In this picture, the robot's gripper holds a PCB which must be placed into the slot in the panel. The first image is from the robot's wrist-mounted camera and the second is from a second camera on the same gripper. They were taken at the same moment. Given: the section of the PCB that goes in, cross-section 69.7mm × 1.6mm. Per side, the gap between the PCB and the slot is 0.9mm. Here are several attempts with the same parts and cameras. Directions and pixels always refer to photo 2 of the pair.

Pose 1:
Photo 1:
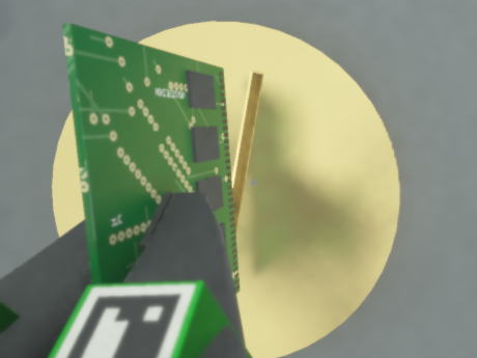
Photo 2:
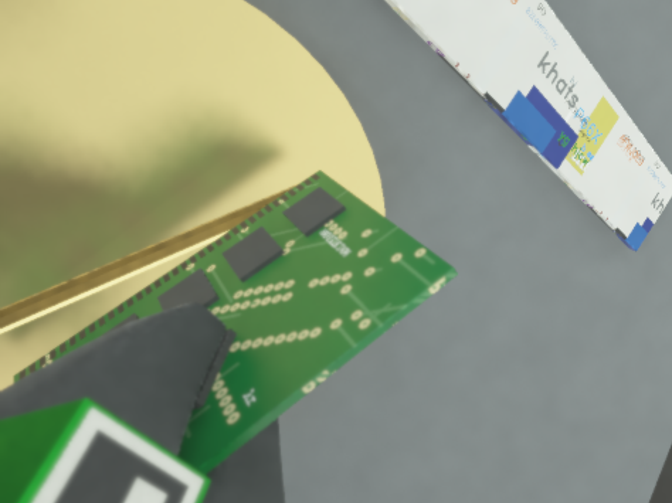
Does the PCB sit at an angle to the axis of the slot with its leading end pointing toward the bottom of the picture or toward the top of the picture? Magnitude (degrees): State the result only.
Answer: up, 0.7 deg
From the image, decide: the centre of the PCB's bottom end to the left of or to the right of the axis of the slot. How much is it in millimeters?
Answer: right, 0.2 mm
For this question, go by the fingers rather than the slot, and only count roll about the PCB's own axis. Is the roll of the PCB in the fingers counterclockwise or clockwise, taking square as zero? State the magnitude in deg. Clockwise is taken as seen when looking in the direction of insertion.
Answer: 0.0 deg
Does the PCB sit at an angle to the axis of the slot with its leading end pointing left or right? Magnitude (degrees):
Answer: right, 2.9 deg
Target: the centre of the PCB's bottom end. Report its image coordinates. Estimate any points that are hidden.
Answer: [181, 267]
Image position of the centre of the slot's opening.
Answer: [168, 249]

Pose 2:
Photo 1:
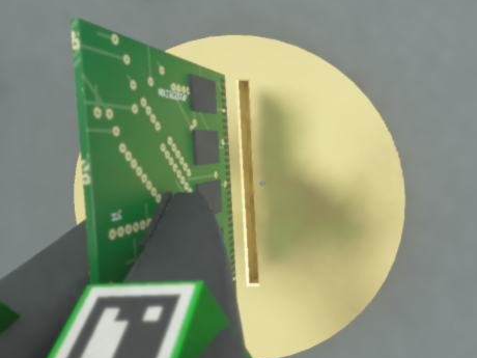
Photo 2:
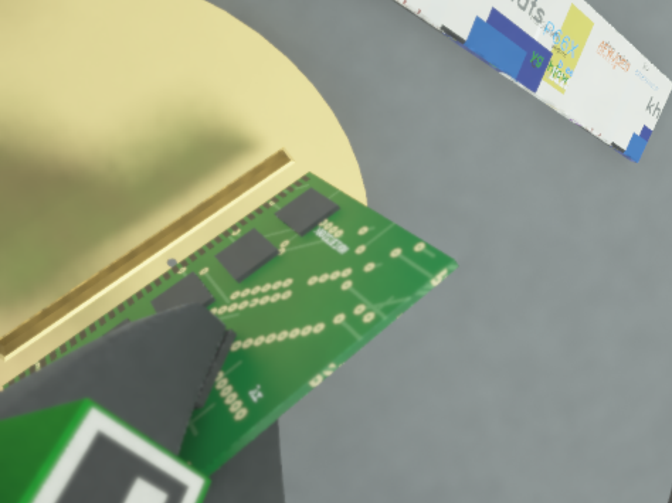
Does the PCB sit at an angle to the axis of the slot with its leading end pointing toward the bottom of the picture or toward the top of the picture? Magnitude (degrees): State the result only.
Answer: 0.0 deg
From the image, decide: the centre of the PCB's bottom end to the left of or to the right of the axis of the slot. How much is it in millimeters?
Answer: 0.0 mm
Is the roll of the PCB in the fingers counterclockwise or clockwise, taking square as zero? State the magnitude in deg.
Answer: 0.0 deg
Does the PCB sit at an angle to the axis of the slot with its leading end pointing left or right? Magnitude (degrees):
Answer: 0.0 deg
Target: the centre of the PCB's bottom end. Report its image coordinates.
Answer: [172, 271]
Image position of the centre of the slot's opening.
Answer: [154, 246]

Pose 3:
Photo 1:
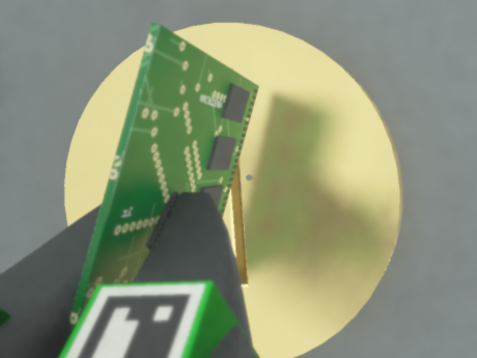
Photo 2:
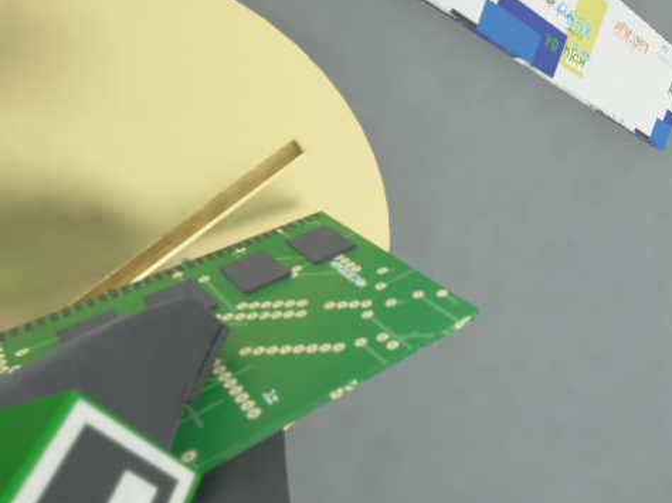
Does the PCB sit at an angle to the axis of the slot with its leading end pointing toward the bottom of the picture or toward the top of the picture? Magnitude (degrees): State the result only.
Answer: up, 6.5 deg
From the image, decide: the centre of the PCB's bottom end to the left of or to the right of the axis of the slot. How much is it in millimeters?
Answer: left, 3.0 mm
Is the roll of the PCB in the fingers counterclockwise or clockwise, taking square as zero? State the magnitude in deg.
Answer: clockwise, 17.3 deg
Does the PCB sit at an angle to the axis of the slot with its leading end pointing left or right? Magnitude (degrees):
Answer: left, 4.5 deg
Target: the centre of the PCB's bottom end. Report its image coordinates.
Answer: [163, 274]
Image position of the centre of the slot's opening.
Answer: [167, 245]

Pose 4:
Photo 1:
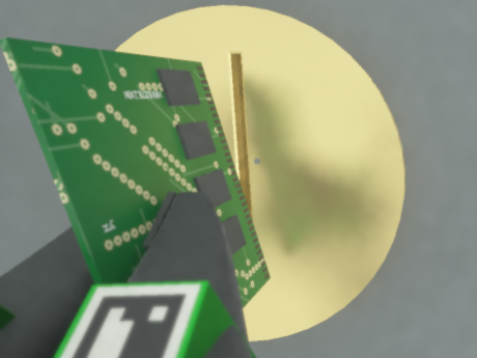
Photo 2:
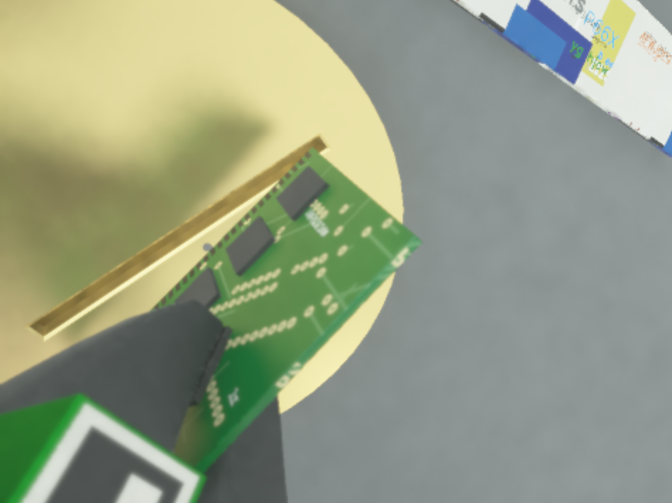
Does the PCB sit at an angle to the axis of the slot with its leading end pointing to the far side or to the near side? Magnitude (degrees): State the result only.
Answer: far side, 1.5 deg
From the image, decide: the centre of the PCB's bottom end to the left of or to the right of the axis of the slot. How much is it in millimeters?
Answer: left, 2.5 mm
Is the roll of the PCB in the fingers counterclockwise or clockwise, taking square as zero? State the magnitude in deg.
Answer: counterclockwise, 12.6 deg
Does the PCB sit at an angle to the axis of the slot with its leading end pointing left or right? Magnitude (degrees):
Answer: right, 4.4 deg
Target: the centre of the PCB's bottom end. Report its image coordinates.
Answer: [198, 267]
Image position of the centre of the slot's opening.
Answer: [191, 230]

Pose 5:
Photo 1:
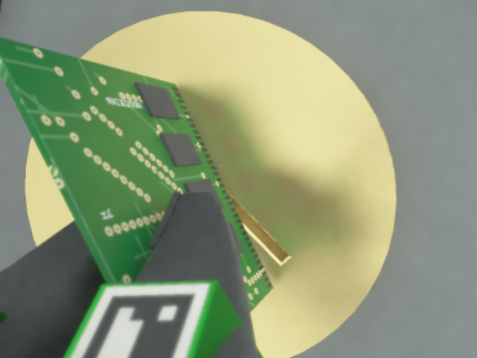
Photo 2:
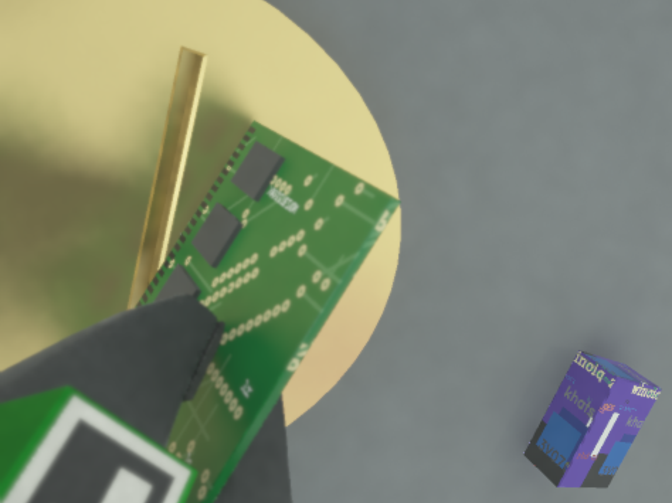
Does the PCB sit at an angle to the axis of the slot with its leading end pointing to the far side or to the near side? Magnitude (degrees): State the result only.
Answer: far side, 1.4 deg
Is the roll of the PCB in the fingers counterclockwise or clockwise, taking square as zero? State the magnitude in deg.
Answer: counterclockwise, 22.5 deg
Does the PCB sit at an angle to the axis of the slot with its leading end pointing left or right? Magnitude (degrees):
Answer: left, 1.8 deg
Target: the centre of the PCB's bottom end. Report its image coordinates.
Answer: [165, 265]
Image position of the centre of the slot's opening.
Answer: [156, 231]
